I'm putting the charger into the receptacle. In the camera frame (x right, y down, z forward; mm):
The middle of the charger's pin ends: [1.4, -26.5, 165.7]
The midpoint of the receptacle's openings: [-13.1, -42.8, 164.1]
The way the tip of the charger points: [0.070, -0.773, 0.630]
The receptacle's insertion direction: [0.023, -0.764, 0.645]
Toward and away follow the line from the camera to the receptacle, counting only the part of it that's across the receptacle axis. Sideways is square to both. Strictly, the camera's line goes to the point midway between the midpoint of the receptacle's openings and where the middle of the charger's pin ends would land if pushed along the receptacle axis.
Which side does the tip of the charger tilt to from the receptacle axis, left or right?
right
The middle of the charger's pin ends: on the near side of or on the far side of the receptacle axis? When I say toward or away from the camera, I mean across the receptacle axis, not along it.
far side
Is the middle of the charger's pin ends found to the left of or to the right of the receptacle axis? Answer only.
right
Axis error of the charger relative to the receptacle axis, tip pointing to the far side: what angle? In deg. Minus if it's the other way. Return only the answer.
-1
